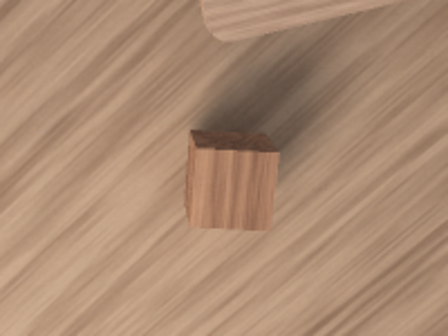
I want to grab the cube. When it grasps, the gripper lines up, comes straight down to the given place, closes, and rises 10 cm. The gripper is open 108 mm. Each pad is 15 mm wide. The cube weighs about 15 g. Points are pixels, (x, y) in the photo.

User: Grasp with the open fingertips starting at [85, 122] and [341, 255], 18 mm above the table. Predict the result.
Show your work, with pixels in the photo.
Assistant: Way in: clear.
The fingers overlap it by 11 mm from their tips.
Width at the pads: 35 mm
Once gripped, the pads press on it about 5° from head-on.
Weight: about 15 g
Center of mass: [229, 179], 6 mm horizontally from the middle of where it's gripped
The pads can hold that.
Answer: It's held firmly, and lifts cleanly.
